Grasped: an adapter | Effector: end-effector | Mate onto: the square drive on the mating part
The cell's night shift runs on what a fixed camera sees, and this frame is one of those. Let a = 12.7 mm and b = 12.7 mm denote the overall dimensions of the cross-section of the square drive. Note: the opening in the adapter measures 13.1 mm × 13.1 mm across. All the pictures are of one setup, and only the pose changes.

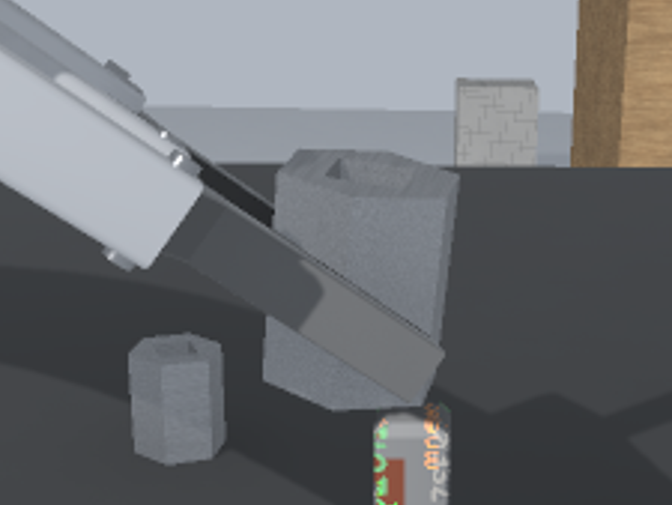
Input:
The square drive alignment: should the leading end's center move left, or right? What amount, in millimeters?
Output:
Right, 11 mm
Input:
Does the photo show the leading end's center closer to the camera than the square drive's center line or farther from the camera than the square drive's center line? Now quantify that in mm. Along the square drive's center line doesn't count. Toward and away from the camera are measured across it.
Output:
Farther, 9 mm

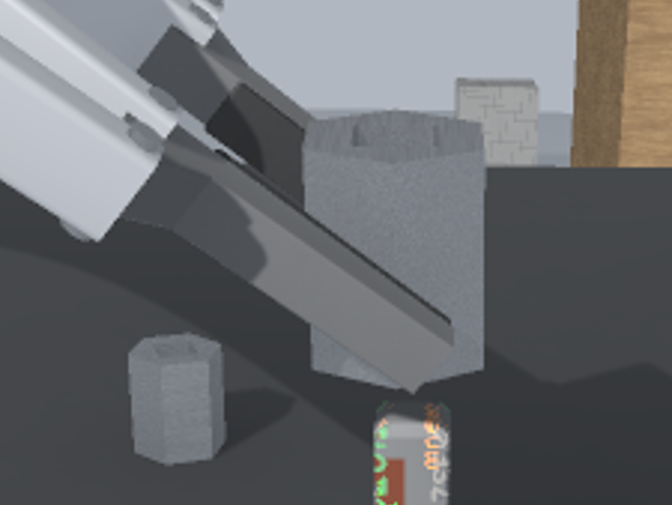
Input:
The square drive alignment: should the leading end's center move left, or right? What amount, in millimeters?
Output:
Right, 2 mm
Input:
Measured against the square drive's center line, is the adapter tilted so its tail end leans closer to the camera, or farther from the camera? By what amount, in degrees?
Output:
Closer, 2 degrees
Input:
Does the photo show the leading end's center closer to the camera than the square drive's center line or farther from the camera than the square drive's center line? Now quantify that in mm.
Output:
Closer, 1 mm

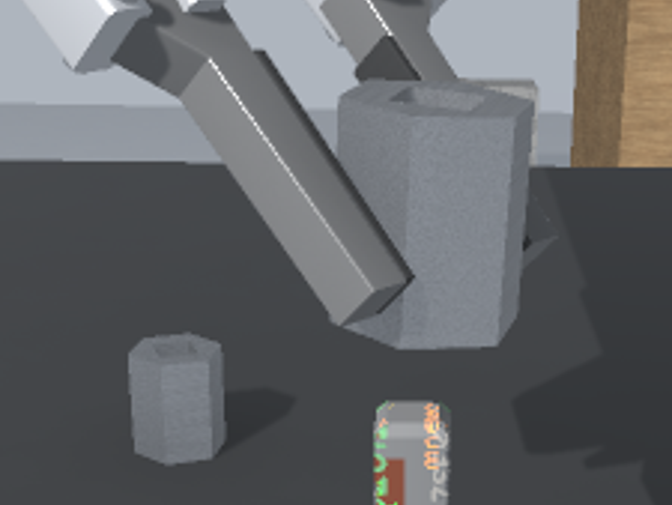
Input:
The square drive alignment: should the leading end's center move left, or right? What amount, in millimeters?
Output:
Left, 2 mm
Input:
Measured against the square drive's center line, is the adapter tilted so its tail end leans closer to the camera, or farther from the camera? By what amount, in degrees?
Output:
Farther, 1 degree
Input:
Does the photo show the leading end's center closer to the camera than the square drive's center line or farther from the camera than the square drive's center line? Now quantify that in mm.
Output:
Closer, 2 mm

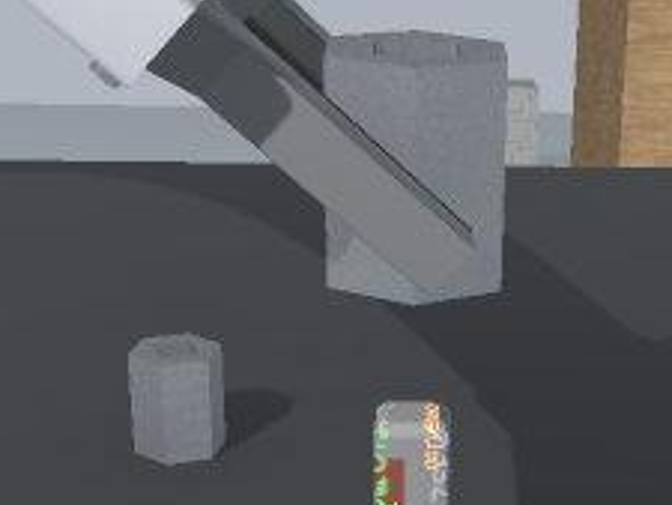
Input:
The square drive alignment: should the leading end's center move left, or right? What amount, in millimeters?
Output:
0 mm
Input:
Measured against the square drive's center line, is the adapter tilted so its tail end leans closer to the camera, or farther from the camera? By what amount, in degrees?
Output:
0 degrees
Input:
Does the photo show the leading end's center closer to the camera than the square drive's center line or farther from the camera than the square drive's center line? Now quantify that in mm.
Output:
0 mm

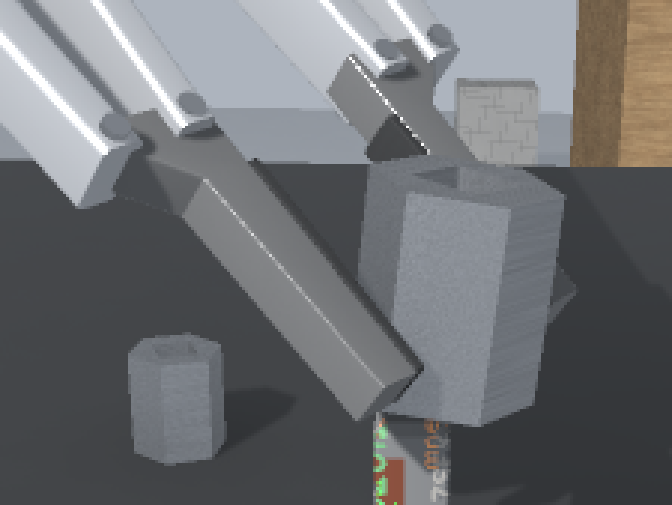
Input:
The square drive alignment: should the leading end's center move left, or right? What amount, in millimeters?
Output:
Left, 4 mm
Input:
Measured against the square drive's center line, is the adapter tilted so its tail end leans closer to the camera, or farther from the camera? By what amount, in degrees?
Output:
Farther, 1 degree
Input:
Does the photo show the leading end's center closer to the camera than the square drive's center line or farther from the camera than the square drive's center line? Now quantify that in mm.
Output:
0 mm
